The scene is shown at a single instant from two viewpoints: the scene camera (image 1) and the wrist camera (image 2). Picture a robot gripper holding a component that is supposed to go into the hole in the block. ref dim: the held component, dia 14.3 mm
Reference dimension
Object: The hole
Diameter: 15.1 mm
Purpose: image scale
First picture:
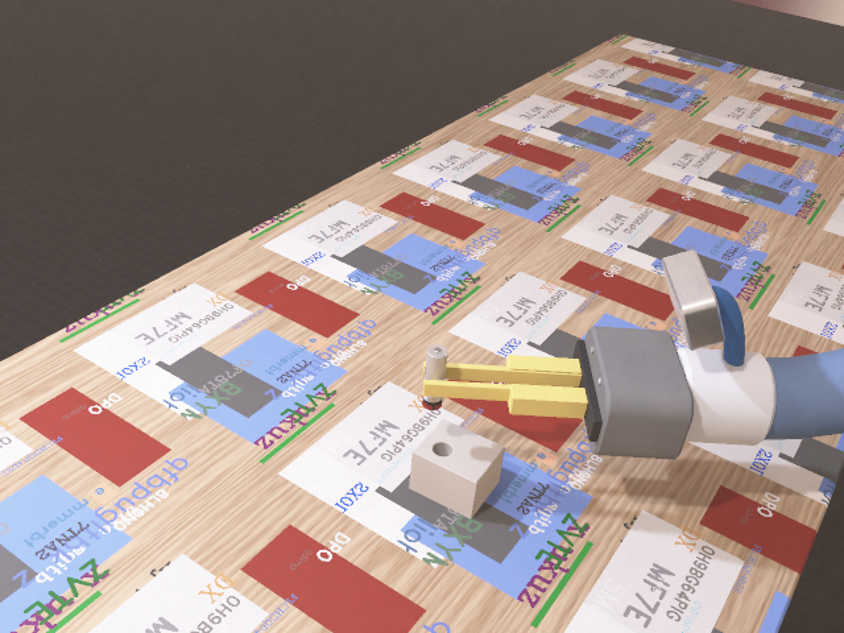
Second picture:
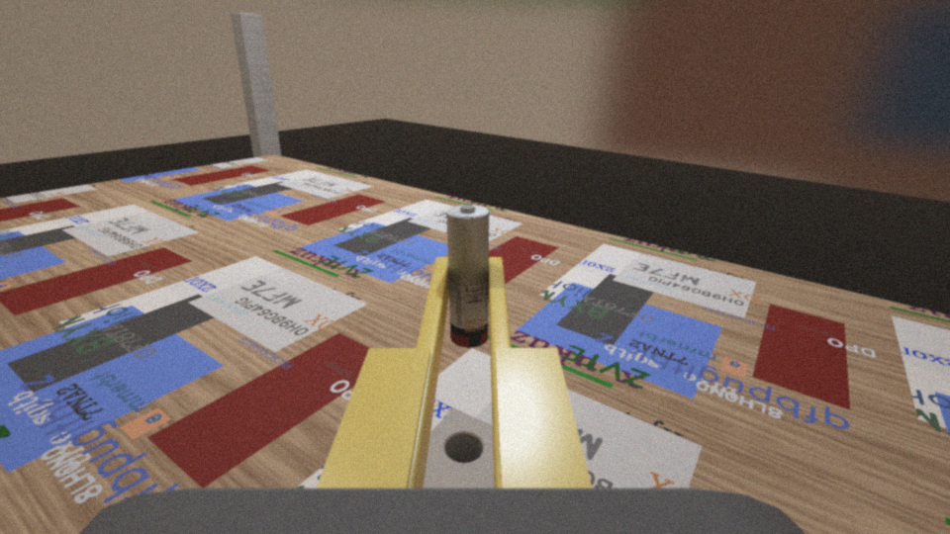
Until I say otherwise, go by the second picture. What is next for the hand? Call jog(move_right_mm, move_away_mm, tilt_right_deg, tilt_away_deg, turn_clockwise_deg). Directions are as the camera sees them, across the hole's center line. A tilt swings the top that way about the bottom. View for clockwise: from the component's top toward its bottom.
jog(-0.6, -11.7, 2, 0, 0)
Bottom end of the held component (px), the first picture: (431, 404)
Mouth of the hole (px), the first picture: (442, 448)
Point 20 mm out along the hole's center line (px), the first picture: (445, 429)
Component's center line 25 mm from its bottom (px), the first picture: (434, 378)
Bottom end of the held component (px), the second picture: (469, 337)
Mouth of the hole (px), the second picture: (464, 446)
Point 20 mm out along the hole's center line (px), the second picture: (465, 406)
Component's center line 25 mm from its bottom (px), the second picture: (468, 278)
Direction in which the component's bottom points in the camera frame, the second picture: [0.00, 0.91, 0.42]
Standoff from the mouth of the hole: 42.9 mm
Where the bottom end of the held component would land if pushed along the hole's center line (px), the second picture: (466, 425)
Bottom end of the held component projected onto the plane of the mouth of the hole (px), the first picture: (427, 447)
